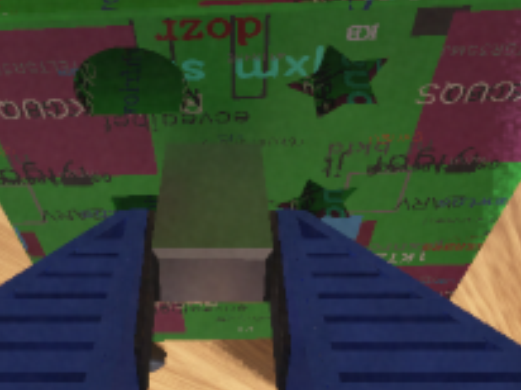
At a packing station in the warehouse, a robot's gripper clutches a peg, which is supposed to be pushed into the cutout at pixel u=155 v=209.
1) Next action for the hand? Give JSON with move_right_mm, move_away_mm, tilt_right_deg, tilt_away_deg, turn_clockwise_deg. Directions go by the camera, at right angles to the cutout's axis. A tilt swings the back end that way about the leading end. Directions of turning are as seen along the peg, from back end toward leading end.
{"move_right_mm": -9.5, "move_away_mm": 17.2, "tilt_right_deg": 2, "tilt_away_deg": 25, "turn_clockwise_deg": -2}
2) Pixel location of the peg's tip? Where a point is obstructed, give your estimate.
(213, 165)
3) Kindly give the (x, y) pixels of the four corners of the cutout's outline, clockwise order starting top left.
(111, 197), (194, 194), (196, 221), (118, 223)
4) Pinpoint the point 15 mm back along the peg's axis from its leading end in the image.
(212, 216)
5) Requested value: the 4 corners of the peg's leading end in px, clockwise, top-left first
(172, 145), (254, 146), (253, 183), (173, 183)
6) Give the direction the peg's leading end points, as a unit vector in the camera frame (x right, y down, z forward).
[0.01, -0.60, 0.80]
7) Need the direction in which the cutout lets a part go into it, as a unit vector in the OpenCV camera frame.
[-0.01, -0.88, 0.48]
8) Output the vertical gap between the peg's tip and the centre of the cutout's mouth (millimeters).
3 mm
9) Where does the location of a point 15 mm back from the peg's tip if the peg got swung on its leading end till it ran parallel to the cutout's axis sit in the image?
(214, 249)
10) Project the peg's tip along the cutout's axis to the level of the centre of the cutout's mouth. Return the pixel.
(213, 147)
